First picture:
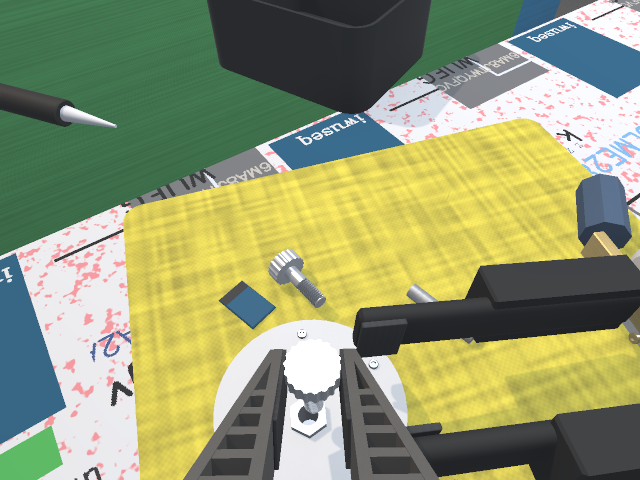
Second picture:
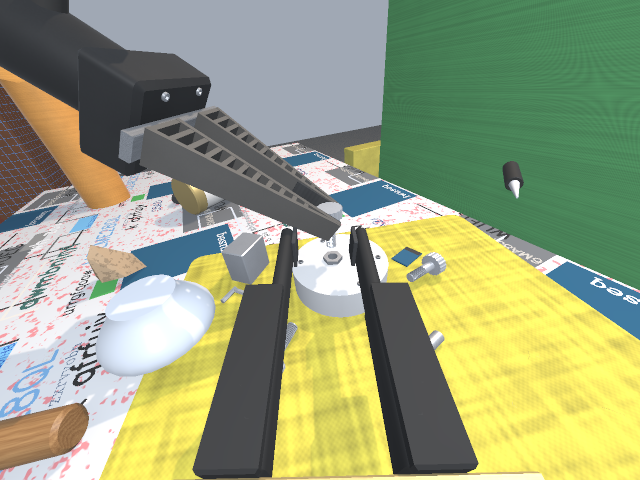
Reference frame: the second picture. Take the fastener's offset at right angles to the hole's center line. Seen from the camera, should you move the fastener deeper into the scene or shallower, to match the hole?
Deeper
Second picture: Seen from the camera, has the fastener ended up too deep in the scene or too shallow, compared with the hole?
Too shallow
